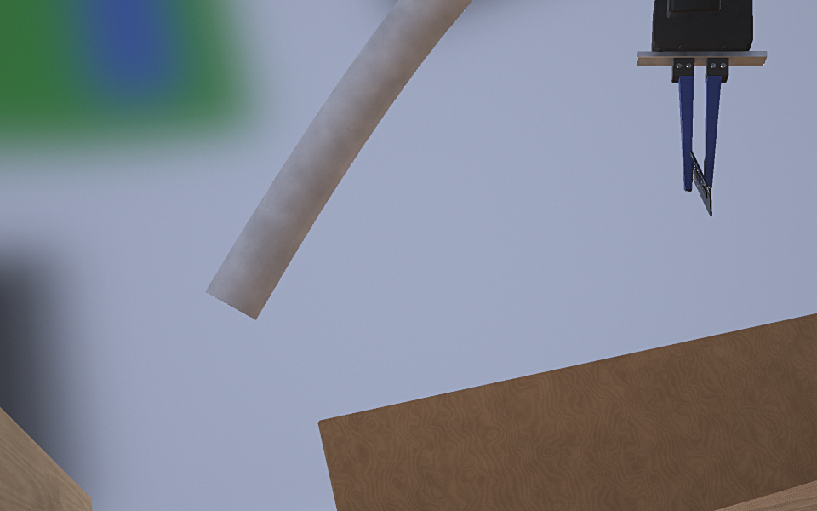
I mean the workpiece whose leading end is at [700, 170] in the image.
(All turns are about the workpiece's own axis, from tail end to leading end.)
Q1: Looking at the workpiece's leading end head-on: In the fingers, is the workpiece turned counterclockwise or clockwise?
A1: Counterclockwise

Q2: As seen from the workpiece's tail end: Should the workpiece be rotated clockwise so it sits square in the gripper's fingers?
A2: No
